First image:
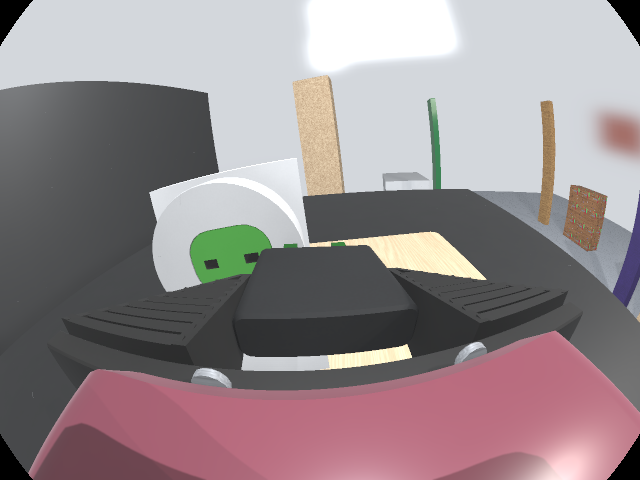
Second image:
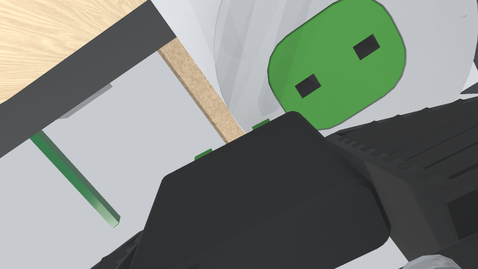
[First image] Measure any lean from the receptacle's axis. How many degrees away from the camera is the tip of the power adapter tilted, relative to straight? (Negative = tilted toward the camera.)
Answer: 2.1°
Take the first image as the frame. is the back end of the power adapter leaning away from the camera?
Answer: no
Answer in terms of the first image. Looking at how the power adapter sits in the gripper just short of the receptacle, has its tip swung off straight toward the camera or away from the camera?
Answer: Its tip has swung 2.1° away from the camera.
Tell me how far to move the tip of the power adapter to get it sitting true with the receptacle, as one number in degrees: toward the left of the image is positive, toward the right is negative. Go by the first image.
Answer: 3.3°
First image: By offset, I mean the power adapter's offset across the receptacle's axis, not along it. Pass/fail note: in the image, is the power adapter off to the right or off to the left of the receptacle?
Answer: Off to the right
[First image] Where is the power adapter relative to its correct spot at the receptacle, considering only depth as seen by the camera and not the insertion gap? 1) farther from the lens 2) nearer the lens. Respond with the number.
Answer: 2
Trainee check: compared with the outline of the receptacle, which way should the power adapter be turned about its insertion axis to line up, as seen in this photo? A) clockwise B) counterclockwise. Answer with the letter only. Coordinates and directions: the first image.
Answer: B
